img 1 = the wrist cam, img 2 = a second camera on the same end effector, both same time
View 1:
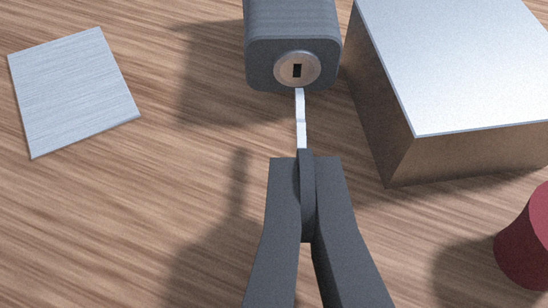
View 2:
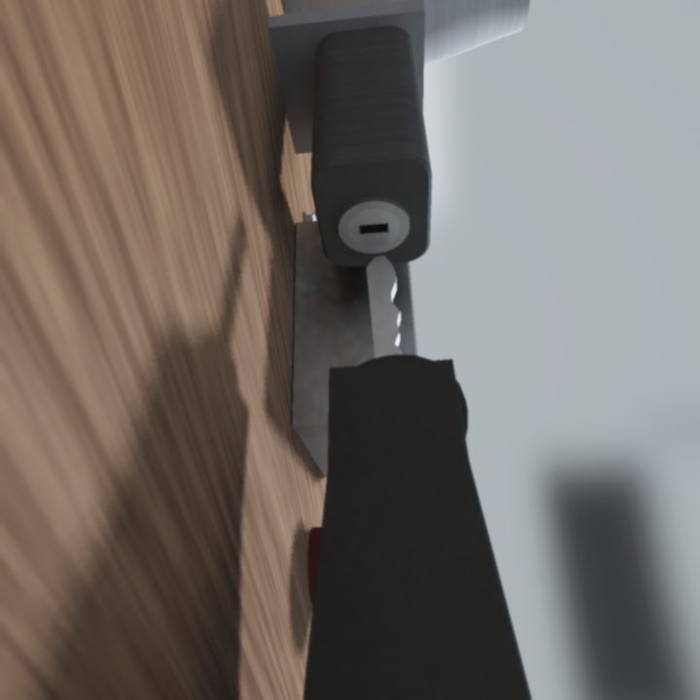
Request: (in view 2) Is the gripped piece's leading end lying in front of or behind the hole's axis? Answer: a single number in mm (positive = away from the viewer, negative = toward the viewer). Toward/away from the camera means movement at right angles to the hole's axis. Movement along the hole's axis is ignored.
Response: 0.0

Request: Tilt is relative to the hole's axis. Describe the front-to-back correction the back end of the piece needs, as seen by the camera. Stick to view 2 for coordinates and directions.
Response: Leaning away from the camera

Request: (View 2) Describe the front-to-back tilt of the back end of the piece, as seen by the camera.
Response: Leaning toward the camera

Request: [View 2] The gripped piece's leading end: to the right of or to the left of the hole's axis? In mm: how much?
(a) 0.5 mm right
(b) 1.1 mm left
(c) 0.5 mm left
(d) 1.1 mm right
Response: d

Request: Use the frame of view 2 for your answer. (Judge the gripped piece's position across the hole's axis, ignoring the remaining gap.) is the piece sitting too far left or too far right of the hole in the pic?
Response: too far right

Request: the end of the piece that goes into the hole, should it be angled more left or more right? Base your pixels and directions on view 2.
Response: right

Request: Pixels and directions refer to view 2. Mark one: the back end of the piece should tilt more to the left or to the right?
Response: left
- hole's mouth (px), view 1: (297, 70)
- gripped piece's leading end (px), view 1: (299, 90)
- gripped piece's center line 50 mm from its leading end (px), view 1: (305, 224)
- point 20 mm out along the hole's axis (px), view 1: (300, 113)
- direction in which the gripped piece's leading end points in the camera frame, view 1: [0.01, -0.82, 0.57]
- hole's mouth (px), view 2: (373, 228)
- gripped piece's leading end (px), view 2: (380, 260)
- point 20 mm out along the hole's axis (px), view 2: (377, 292)
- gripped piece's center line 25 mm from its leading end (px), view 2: (390, 347)
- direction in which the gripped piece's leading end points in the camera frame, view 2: [-0.05, -0.82, 0.57]
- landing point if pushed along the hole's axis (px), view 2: (378, 228)
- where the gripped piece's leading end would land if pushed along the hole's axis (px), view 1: (297, 68)

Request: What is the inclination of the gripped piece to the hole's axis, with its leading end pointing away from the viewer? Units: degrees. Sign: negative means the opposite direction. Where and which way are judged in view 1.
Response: 2.6

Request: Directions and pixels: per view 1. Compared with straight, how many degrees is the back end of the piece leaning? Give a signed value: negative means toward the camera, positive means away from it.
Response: -2.6°
